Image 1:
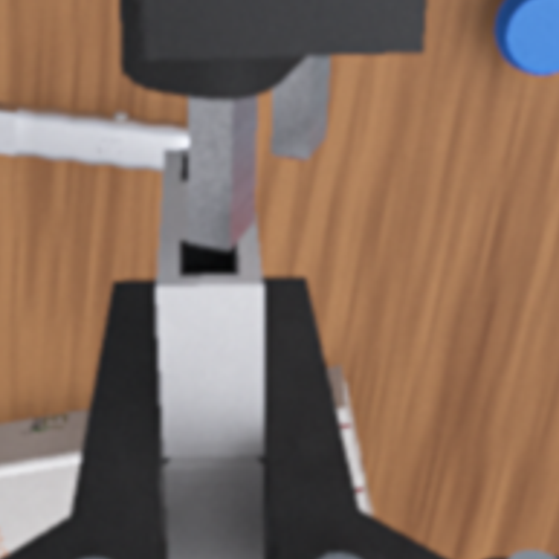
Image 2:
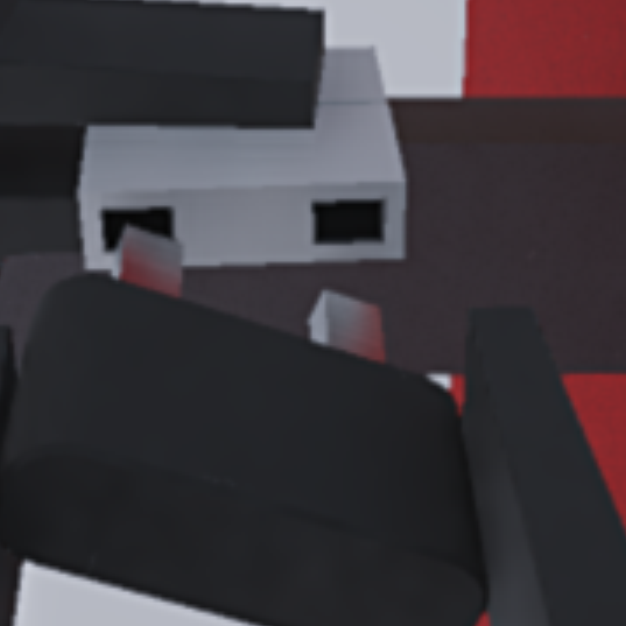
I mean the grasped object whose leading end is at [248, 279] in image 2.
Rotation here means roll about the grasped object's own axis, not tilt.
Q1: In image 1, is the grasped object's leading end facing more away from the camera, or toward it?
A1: Away
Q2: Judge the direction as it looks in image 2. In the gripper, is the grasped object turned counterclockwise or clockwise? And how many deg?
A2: Clockwise, 23°
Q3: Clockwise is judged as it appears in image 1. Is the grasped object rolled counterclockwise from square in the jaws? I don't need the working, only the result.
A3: No
